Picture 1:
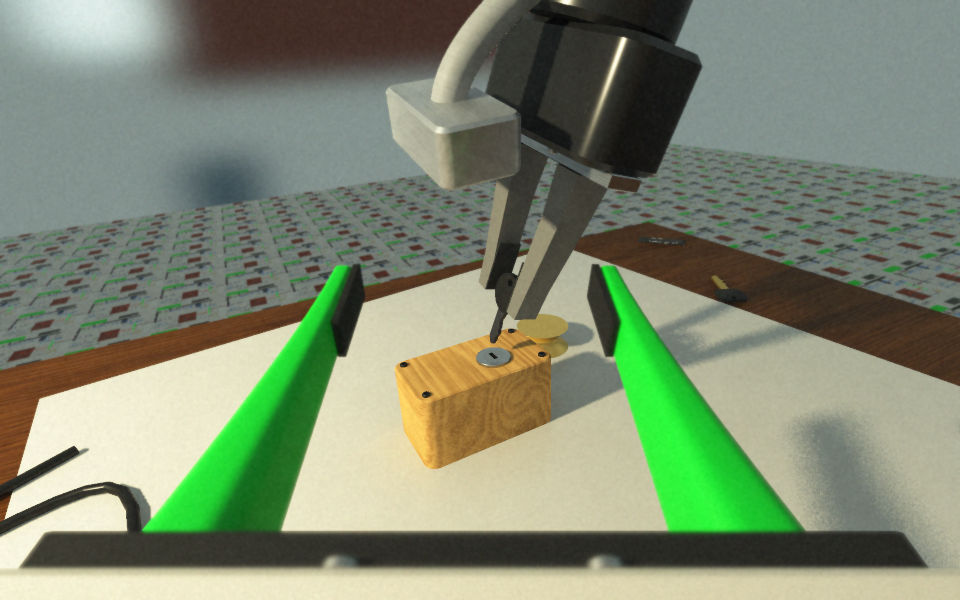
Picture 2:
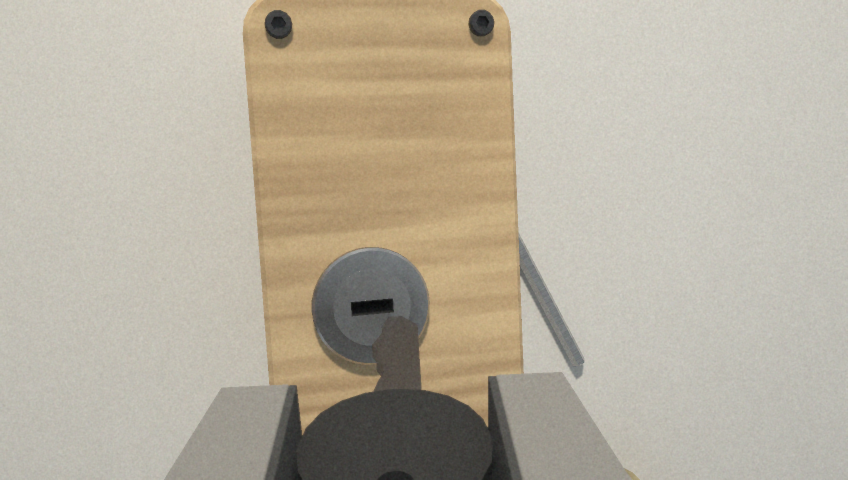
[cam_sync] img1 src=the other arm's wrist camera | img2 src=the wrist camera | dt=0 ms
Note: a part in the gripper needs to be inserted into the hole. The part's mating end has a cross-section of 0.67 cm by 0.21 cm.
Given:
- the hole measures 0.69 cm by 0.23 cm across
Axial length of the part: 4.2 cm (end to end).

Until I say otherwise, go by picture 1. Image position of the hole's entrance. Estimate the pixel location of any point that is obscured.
(493, 355)
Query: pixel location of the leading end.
(492, 342)
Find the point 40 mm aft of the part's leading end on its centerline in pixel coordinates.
(513, 279)
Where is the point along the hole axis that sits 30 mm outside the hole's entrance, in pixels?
(490, 307)
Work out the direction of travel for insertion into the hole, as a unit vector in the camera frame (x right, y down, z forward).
[0.06, 0.91, 0.41]
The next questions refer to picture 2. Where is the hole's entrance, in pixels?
(372, 307)
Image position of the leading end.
(395, 322)
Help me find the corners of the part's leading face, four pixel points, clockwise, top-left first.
(388, 316), (401, 316), (402, 328), (389, 328)
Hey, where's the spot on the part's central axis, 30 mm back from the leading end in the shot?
(395, 447)
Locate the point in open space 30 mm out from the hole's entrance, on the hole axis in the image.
(407, 352)
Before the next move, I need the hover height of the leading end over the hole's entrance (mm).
6.8 mm
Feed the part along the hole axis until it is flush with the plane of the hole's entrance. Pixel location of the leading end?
(388, 313)
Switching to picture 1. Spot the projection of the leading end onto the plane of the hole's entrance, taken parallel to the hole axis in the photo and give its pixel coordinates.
(493, 353)
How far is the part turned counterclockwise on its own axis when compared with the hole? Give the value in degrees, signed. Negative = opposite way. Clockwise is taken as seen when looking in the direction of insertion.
1
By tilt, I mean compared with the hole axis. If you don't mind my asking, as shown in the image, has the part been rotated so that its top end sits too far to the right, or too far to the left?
Its top end sits 19° too far to the right.
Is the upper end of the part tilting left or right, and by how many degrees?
Right, 19 degrees
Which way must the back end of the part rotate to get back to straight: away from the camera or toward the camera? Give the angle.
Away from the camera, 2°
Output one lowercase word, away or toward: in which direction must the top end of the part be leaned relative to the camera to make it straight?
away
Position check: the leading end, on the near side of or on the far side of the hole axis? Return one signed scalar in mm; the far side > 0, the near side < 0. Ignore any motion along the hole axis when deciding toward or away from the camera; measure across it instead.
2.9
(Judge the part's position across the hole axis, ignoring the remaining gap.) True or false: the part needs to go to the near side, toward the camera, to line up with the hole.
True
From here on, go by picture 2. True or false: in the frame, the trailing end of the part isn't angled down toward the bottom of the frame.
False
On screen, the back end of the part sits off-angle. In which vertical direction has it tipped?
Down
